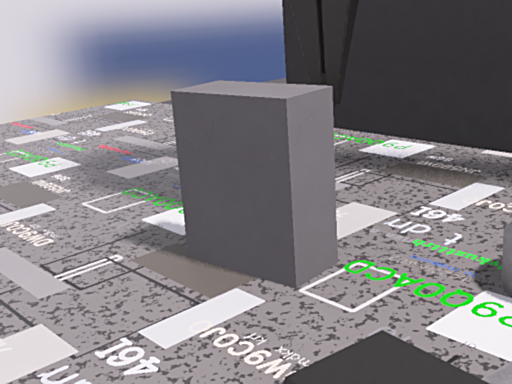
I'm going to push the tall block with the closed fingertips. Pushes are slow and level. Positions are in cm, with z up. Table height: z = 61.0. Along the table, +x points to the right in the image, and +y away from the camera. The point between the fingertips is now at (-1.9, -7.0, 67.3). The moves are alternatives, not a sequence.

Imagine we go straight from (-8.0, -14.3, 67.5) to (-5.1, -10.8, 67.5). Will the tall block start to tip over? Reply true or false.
true

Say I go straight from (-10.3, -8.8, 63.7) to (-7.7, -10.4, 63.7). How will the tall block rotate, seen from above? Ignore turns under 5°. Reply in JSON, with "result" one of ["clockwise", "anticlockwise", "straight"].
{"result": "straight"}
